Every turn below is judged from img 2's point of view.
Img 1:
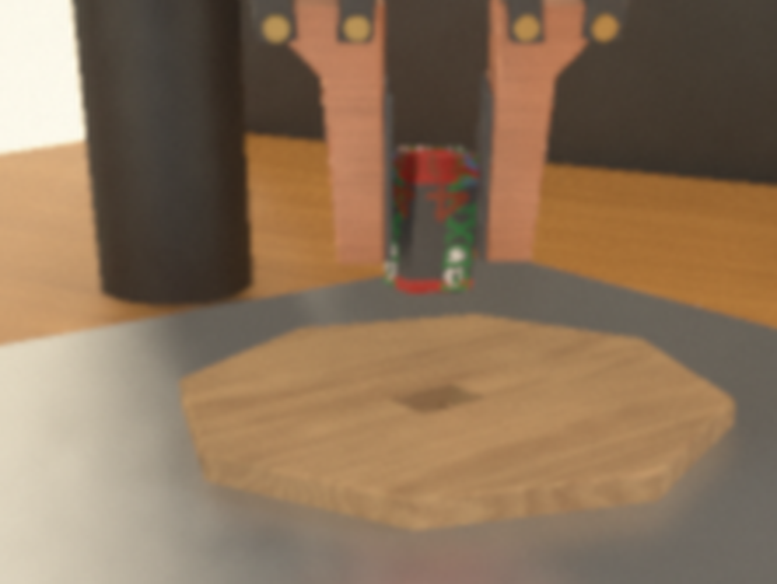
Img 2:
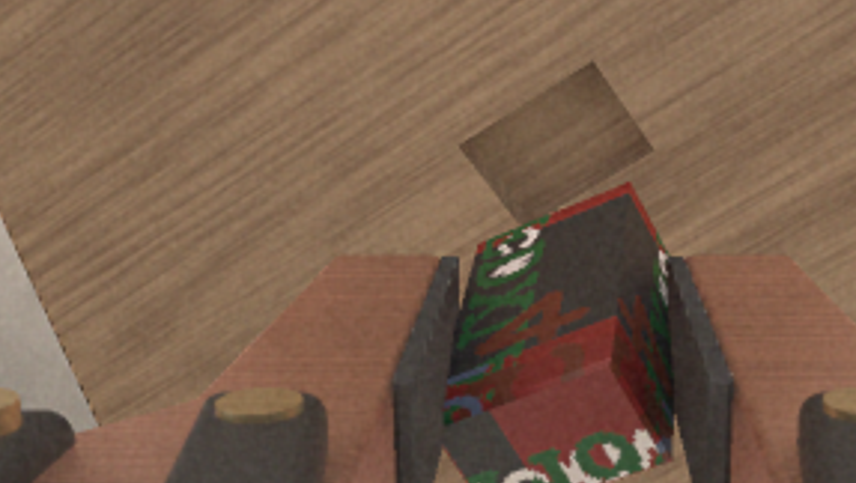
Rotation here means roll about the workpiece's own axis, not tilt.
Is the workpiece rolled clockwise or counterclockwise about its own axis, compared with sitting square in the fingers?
Counterclockwise
